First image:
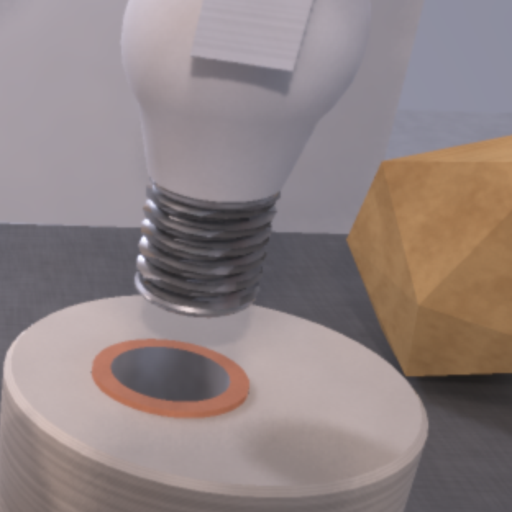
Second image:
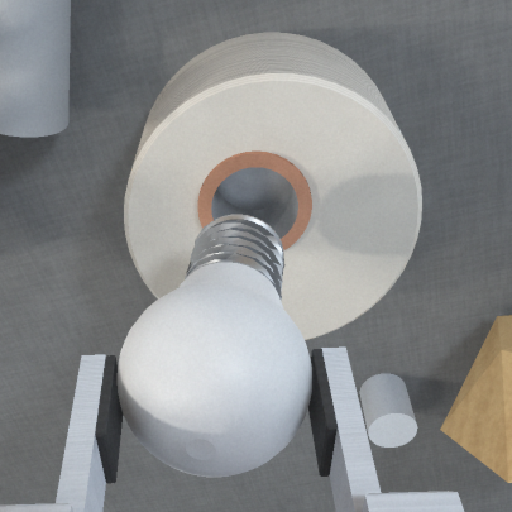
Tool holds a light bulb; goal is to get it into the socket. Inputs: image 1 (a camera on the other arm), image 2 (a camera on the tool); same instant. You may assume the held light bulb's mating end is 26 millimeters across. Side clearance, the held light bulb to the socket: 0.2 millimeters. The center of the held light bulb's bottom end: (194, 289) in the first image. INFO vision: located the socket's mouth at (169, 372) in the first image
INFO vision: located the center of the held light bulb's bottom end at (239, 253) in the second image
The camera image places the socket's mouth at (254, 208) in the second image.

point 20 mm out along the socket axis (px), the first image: (182, 292)
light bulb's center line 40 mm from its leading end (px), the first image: (227, 105)
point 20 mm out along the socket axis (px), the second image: (256, 241)
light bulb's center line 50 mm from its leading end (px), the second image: (216, 368)
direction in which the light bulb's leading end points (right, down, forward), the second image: [0.13, -0.64, 0.76]
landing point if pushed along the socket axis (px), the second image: (239, 215)
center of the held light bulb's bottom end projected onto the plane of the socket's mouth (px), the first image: (178, 383)
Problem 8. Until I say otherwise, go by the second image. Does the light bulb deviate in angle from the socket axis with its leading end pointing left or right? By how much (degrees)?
right, 6°
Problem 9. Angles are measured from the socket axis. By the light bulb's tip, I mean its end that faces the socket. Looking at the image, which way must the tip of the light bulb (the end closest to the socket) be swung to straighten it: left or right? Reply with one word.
left
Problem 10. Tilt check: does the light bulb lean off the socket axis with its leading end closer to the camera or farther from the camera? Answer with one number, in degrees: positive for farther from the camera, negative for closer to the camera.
-1
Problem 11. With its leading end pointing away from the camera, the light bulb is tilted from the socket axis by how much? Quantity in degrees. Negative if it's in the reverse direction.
-1
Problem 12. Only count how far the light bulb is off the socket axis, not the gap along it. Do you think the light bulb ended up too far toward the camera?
No
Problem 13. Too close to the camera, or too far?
Too far.
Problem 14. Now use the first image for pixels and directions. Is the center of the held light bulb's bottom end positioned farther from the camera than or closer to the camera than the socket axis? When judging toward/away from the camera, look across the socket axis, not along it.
closer
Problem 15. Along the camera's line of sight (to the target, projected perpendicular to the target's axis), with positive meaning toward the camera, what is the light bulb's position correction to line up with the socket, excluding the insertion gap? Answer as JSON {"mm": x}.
{"mm": -4.6}
